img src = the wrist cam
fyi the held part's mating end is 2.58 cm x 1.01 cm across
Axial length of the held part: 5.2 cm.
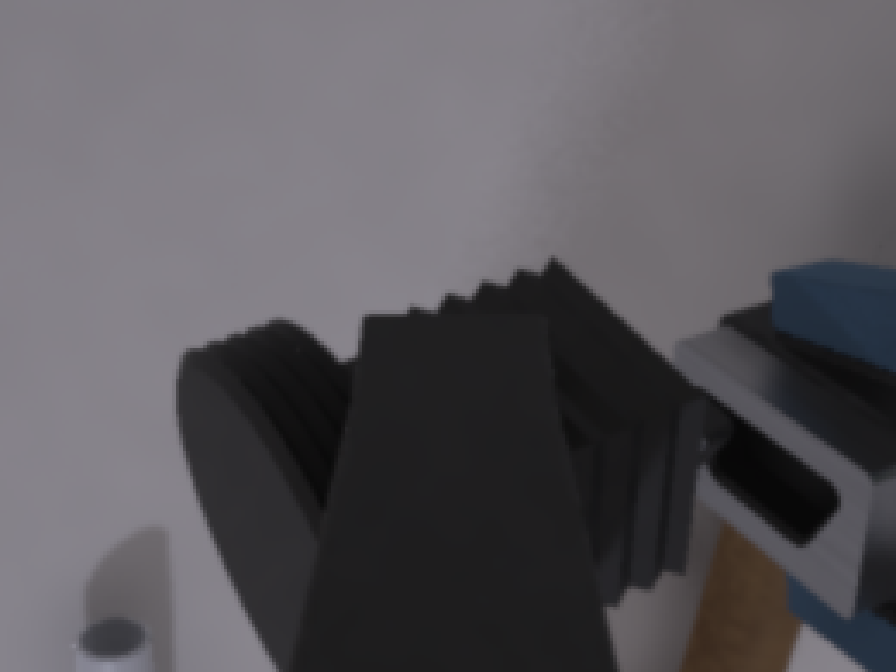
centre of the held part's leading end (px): (665, 394)
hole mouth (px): (758, 473)
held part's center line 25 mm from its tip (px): (485, 468)
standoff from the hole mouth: 12.4 mm
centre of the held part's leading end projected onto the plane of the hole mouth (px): (747, 367)
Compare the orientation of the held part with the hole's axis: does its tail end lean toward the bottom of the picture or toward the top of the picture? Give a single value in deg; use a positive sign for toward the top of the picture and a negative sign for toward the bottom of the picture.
-3.5
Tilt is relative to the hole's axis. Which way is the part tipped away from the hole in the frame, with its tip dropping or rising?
rising
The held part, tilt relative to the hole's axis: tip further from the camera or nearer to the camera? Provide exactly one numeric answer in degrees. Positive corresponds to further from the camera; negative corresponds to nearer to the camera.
-3.0
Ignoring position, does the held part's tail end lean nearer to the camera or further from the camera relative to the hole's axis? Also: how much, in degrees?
3.0° further
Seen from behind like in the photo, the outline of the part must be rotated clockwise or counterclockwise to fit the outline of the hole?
counterclockwise
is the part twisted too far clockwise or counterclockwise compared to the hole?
clockwise
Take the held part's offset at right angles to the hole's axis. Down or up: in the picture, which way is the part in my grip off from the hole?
up
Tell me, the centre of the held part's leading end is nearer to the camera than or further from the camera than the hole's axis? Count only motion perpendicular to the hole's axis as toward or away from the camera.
nearer
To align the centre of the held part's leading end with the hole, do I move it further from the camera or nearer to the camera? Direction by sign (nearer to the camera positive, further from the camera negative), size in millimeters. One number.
-5.6
